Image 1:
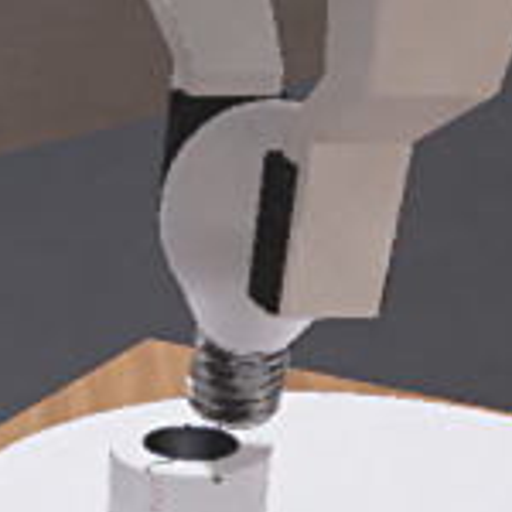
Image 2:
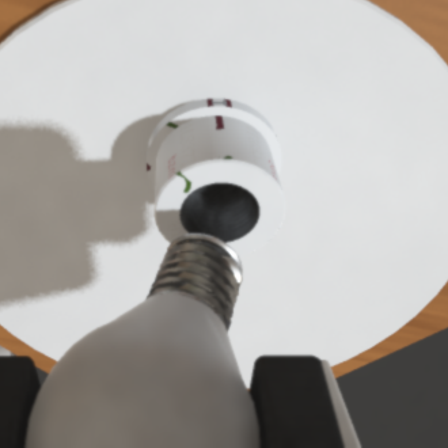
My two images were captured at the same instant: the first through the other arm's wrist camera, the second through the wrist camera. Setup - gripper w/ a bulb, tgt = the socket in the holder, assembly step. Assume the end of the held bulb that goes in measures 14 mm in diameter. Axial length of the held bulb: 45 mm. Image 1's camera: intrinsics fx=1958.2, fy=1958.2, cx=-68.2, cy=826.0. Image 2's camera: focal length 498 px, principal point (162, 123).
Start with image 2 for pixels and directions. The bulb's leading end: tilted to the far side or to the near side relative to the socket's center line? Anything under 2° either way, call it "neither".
far side
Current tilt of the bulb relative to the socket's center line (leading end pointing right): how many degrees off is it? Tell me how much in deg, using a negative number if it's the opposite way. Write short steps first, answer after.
Leading end at (204, 262)
30 mm back along its center line: (146, 430)
If it were straight, that would be at (219, 446)
The difference has a component of 70.9 px left
At about 8.01 px/mm, that's 70.9 / 8.01 = 8.9 mm
Its back end leans asin(8.9 / 30) = 17° that way, so its leading end points right
So: 17
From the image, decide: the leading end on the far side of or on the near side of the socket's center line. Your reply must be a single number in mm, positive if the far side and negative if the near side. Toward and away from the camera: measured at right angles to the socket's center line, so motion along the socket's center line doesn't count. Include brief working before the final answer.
Image 2: leading end at (204, 262), socket at (219, 214)
Image 1: leading end at (232, 401), socket at (190, 442)
Let g be the gap along the axis, d the offset away from image 2's camera, and s the offset to the right in image 2
s ≈ -3.5 mm
In image 2 it looks 7.9 mm out along the axis: 0.67 g + 0.74 d + 0.02 s = 7.9
In image 1 it looks 5.6 mm across the axis (right is positive): 0.89 d - 0.46 s = 5.6
Solving: g = 6.9 mm, d = 4.5 mm
So: 4.5
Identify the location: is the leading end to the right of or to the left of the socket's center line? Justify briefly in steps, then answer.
Leading end at (204, 262), socket at (219, 214)
Gap along the axis ≈ 6.9 mm
Pushed straight in, it lands at (202, 234)
Its miss has a component of 18.9 px left
Scale that way ≈ 5.45 px/mm
Offset = 18.9 / 5.45 = 3.5 mm
So: left
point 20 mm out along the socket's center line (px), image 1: (198, 309)
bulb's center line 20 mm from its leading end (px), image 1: (254, 284)
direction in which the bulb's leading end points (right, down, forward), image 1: [-0.03, 0.63, 0.77]
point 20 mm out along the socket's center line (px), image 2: (231, 306)
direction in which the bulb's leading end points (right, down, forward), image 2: [0.31, -0.48, 0.82]
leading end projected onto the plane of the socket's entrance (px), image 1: (229, 446)
